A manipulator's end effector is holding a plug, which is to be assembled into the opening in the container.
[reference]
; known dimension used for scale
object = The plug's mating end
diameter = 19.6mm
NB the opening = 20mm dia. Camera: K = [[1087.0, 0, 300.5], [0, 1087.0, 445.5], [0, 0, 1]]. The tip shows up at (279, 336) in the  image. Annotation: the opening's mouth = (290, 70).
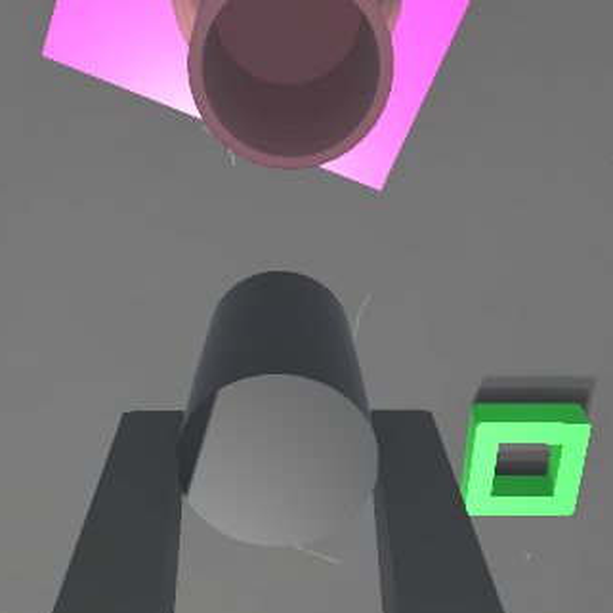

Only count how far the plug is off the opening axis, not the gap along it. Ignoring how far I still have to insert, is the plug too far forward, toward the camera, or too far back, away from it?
It's too far back.

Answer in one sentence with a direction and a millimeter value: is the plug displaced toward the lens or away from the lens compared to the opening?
It is displaced 32 mm away from the lens.

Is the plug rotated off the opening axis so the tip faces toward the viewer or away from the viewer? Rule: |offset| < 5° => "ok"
ok

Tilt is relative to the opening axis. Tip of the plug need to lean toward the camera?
Yes
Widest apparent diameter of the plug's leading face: 140 px
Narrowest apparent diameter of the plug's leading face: 127 px
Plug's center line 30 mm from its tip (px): (277, 462)
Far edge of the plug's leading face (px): (281, 398)
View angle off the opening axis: 15°
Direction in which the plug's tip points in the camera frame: [-0.01, -0.51, 0.86]
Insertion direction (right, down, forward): [-0.02, -0.56, 0.83]
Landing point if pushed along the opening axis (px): (279, 327)
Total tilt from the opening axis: 3°
